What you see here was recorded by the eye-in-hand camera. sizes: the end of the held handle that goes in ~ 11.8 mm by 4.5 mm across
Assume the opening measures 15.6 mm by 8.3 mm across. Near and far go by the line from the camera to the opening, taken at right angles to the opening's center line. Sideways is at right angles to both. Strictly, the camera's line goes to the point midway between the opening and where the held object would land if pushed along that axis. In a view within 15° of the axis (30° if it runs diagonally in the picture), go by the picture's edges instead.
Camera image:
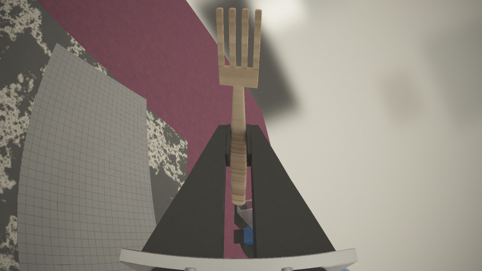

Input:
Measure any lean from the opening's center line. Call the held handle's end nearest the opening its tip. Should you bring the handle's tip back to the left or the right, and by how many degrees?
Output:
The right, 17°

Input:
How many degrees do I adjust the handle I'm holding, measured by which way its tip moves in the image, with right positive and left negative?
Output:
17°

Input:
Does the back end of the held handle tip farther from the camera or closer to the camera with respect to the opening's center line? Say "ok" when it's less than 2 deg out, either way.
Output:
closer

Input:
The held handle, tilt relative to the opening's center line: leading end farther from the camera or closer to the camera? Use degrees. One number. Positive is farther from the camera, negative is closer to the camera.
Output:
12

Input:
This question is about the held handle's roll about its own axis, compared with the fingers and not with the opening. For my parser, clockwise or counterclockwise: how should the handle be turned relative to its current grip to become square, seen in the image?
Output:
counterclockwise

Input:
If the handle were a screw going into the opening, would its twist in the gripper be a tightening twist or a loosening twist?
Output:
It would be a tightening twist of 10 degrees.

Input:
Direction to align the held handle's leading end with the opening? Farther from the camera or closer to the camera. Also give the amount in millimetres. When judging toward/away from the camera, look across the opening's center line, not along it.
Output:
farther, 2 mm

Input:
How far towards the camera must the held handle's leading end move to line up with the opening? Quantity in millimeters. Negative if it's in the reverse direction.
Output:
-2
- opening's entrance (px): [246, 205]
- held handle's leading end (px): [238, 203]
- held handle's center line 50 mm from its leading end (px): [238, 172]
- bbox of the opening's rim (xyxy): [238, 200, 254, 209]
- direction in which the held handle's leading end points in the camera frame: [-0.01, 0.70, 0.71]
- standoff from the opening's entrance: 12 mm
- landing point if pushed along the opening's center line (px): [243, 209]
